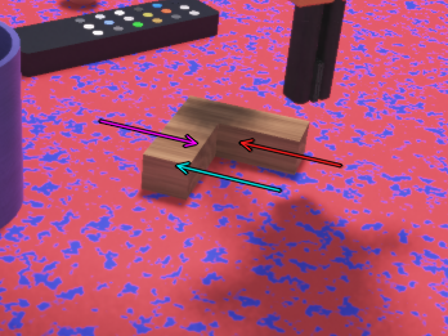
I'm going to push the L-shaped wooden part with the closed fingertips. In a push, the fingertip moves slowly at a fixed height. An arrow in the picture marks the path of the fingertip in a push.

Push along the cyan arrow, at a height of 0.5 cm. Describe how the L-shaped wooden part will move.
It slides, and turns clockwise by about 25° (seen from above).
